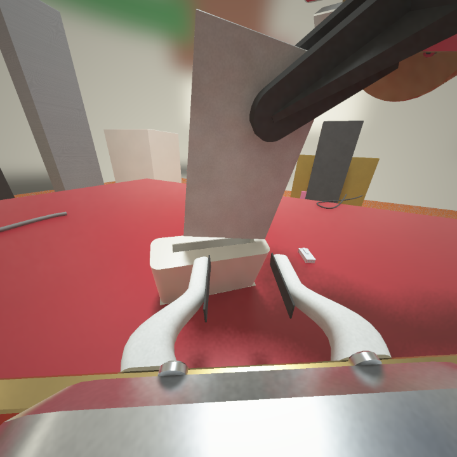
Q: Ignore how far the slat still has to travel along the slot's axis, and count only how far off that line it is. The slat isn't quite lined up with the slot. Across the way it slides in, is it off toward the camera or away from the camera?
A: away
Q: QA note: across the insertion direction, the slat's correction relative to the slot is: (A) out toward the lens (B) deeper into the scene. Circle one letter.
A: A
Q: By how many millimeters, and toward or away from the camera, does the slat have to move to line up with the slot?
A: 2.6 mm toward the camera.
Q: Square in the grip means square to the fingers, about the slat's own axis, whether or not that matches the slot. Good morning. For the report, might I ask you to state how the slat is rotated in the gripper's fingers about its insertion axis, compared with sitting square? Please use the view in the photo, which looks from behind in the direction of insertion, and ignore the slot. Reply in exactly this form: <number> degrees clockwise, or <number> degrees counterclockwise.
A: 7 degrees clockwise
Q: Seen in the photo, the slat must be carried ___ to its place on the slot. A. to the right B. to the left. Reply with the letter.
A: B
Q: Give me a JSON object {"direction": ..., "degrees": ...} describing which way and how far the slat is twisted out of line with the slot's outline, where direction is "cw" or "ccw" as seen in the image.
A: {"direction": "cw", "degrees": 7}
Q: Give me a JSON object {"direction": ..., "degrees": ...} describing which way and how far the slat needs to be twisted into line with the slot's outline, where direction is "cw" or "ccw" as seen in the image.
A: {"direction": "ccw", "degrees": 7}
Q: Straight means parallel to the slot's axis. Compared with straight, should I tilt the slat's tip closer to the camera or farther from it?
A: Farther from the camera.
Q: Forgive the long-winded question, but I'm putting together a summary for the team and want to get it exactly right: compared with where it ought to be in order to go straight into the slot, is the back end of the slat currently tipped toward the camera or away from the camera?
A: Away
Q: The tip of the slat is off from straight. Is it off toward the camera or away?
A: toward
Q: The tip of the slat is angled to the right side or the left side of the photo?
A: It is angled to the left side.
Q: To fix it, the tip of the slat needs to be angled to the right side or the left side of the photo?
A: It needs to be angled to the right side.
